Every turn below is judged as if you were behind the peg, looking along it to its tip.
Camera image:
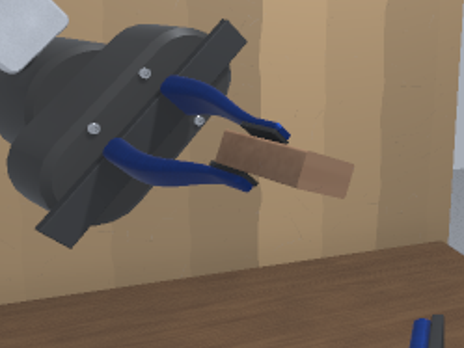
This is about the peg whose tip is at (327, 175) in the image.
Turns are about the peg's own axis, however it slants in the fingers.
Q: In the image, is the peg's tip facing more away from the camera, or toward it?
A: toward
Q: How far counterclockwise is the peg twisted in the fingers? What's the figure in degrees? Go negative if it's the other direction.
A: -23
